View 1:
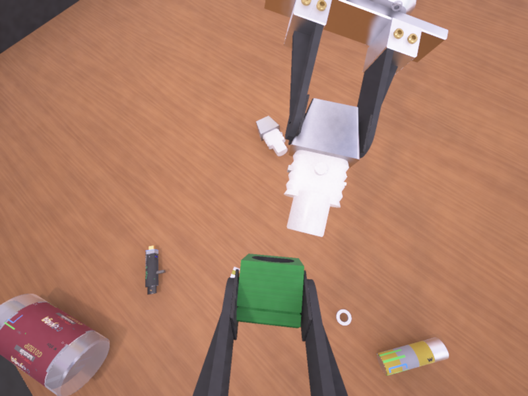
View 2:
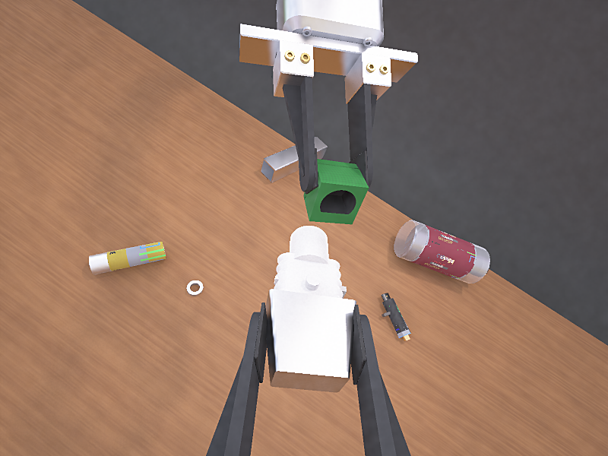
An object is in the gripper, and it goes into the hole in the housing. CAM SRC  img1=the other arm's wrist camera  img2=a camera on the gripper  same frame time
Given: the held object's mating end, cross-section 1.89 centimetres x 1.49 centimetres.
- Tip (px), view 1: (304, 232)
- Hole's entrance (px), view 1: (273, 259)
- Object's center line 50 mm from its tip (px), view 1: (325, 140)
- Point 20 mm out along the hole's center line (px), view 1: (276, 215)
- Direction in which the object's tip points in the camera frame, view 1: [-0.24, 0.97, -0.10]
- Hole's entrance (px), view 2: (338, 205)
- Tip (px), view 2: (308, 238)
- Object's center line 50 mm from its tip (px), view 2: (308, 330)
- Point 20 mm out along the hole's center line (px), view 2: (347, 231)
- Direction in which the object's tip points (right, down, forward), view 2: [0.01, -0.66, 0.75]
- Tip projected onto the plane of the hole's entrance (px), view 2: (305, 221)
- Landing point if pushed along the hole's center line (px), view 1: (302, 258)

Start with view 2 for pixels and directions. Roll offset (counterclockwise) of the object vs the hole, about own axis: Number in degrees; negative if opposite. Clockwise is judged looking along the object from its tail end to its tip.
+1

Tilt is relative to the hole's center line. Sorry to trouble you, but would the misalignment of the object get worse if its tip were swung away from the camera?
Yes

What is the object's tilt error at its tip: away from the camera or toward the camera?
The tip is off by 5° away from the camera.

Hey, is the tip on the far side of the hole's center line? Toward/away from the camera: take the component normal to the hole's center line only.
Yes

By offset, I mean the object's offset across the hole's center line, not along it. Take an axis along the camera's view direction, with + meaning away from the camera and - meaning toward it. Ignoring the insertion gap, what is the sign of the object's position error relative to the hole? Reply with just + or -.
+

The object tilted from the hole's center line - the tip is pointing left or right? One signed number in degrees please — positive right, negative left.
+8
